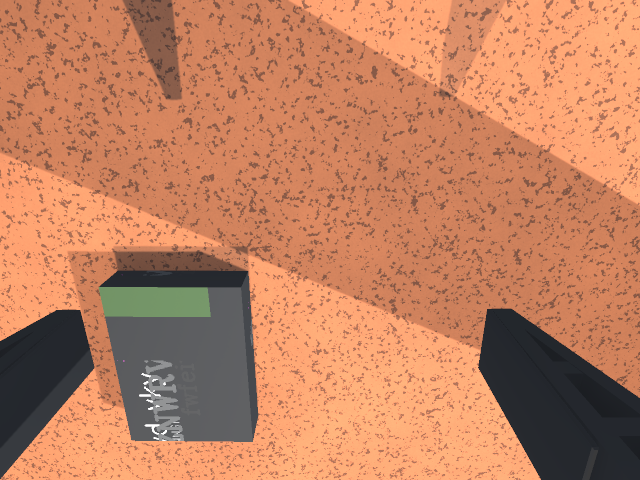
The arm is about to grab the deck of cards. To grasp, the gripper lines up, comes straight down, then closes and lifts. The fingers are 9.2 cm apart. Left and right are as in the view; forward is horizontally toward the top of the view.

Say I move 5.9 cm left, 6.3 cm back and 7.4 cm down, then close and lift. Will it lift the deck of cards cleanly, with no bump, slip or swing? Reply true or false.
true
